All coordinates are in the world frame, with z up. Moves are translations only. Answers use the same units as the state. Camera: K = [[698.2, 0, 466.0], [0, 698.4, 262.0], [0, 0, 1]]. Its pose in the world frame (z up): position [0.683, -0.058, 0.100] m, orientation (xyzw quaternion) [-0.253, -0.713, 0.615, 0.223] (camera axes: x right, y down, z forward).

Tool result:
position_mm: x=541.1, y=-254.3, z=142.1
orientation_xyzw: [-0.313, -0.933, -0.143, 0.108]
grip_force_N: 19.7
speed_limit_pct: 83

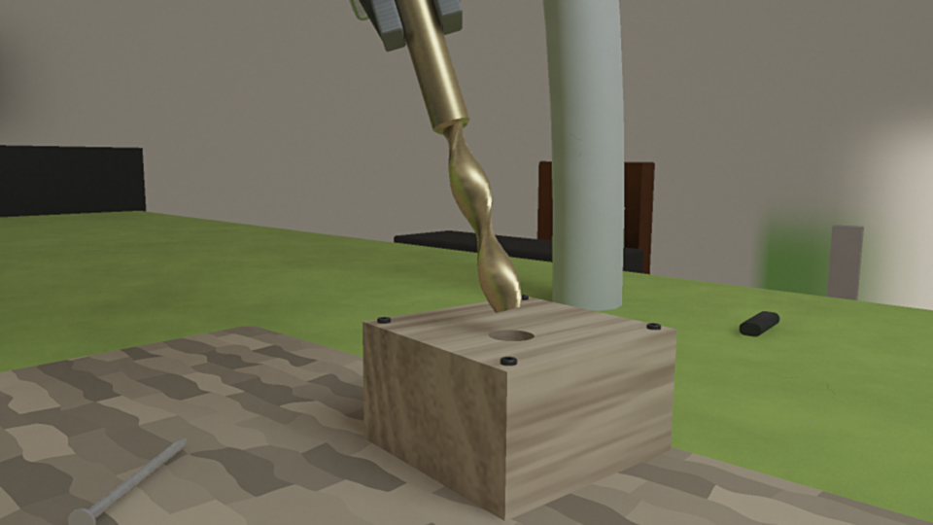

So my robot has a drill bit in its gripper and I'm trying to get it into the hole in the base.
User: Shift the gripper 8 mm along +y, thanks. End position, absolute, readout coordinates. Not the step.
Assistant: x=541.1, y=-246.3, z=142.1
